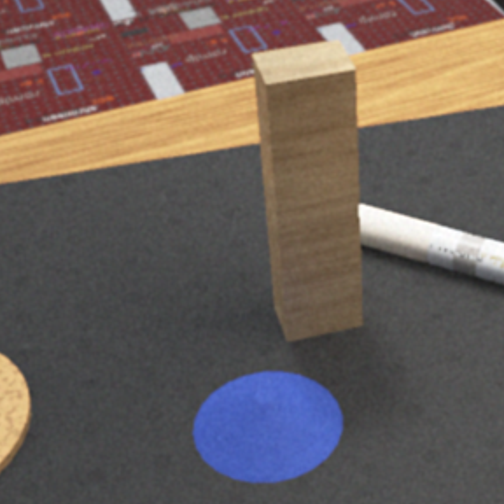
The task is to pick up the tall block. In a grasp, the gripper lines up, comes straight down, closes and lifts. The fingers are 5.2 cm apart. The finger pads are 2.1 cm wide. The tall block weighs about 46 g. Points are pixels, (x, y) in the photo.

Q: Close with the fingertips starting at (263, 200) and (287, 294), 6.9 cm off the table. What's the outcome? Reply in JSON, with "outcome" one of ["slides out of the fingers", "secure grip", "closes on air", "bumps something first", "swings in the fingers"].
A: {"outcome": "bumps something first"}
